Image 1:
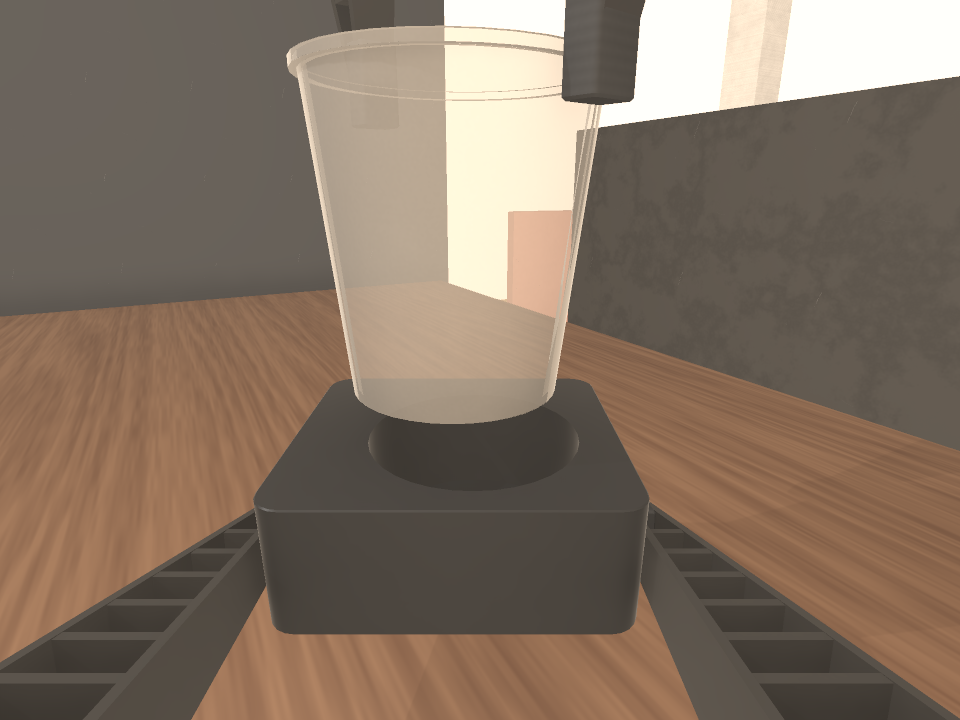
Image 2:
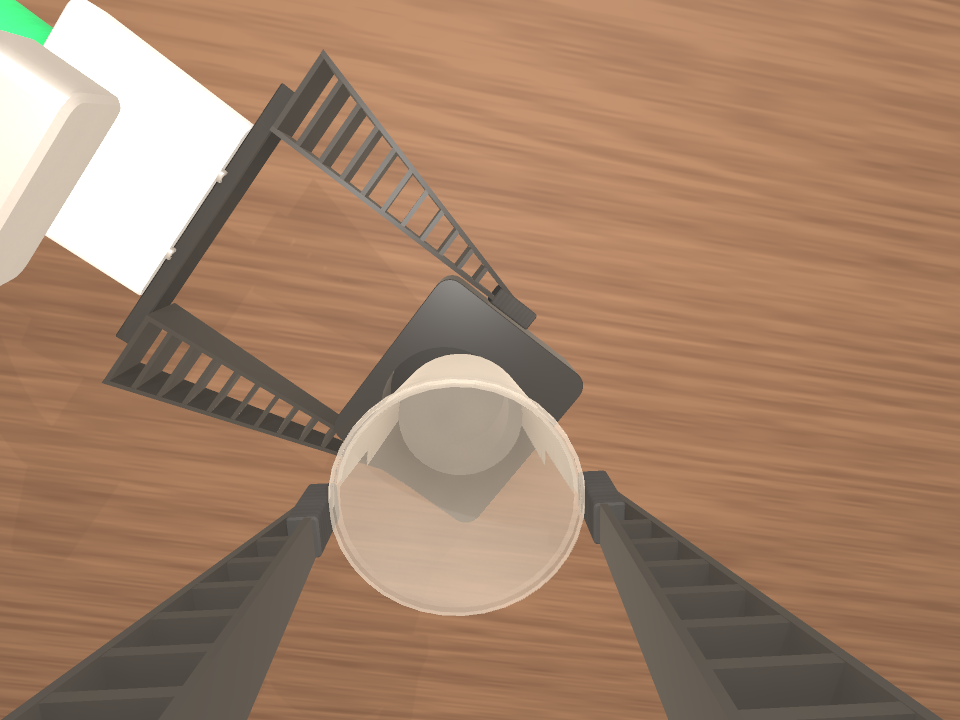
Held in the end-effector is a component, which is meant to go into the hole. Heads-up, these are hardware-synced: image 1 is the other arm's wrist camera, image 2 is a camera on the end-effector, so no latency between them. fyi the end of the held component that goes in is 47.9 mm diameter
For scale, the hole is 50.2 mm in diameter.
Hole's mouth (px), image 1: [473, 434]
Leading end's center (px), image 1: [455, 382]
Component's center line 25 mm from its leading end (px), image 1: [454, 280]
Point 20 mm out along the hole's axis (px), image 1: [473, 355]
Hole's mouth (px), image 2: [444, 409]
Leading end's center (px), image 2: [460, 416]
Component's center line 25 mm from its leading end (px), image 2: [459, 440]
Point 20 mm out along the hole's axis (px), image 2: [442, 426]
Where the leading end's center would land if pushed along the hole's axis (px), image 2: [461, 407]
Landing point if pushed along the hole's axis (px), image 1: [455, 426]
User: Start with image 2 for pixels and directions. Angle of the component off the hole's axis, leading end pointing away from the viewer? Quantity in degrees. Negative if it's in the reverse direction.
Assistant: -1
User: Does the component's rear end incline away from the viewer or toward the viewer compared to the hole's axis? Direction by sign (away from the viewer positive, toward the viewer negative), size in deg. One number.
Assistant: 1
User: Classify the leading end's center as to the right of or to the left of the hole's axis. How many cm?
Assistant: 0.62 cm right
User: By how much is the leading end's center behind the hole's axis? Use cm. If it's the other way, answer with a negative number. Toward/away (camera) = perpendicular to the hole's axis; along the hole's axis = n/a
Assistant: -0.15
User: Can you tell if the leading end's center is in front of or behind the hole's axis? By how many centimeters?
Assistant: 0.15 cm in front
